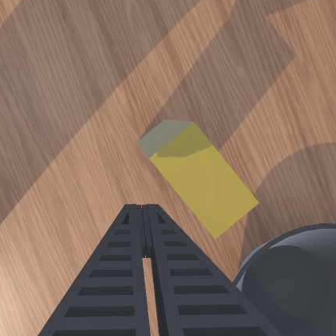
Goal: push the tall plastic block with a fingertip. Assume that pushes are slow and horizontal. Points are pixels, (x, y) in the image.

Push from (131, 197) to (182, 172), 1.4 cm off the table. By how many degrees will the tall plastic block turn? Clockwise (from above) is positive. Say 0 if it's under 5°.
-38
